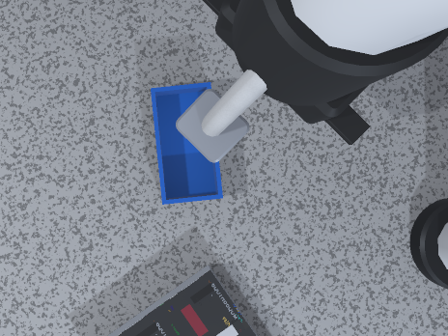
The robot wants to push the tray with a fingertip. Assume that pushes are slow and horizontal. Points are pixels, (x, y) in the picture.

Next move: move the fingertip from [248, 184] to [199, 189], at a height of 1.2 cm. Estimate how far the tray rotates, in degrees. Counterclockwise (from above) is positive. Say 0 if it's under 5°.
-21
